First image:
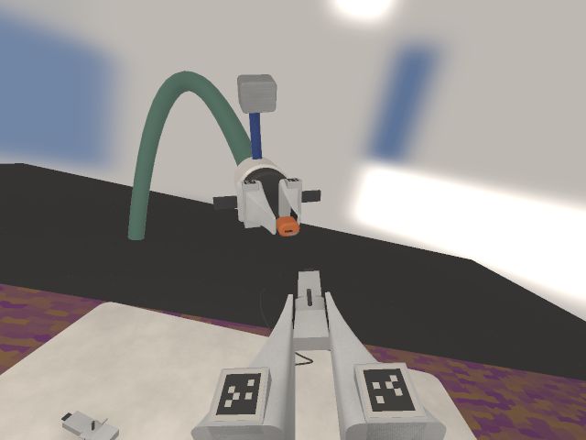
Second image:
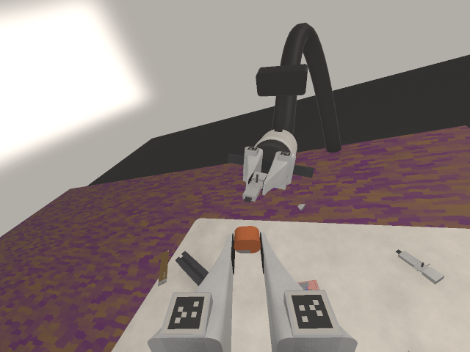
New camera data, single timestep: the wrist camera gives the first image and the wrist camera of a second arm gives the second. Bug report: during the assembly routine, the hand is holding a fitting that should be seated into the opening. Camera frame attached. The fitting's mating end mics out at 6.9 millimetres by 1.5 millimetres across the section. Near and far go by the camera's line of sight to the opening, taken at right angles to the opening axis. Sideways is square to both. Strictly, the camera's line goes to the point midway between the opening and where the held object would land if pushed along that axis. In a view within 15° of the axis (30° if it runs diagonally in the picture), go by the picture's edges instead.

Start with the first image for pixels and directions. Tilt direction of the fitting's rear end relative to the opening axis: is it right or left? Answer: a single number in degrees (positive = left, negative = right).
+16
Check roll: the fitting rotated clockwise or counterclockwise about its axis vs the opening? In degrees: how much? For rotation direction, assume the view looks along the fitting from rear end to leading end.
Unclear from this view: probably between 15° clockwise and 18° counterclockwise. A closer look or another angle would help.
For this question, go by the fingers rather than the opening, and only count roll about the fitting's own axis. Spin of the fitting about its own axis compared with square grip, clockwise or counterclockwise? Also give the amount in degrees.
Hard to tell from this view: somewhere between 14° clockwise and 19° counterclockwise. I'd look again from closer, or from another side.
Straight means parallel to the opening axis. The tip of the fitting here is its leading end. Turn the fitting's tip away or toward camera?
toward
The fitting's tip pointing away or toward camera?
away
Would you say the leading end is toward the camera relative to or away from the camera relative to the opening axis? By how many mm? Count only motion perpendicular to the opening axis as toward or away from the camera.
4.8 mm away
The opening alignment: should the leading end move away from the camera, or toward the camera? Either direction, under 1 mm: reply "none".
Toward
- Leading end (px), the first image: (308, 269)
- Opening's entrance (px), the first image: (288, 231)
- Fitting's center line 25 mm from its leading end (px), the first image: (309, 293)
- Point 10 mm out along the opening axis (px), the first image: (291, 236)
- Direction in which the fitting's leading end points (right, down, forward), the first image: [0.04, -0.40, 0.91]
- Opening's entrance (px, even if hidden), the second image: (248, 231)
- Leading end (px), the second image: (246, 201)
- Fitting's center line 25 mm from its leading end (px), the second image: (253, 189)
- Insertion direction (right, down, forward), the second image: [-0.03, 0.44, -0.90]
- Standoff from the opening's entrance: 50.9 mm
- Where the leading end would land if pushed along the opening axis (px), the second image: (248, 236)
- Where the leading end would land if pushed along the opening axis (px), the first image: (288, 236)
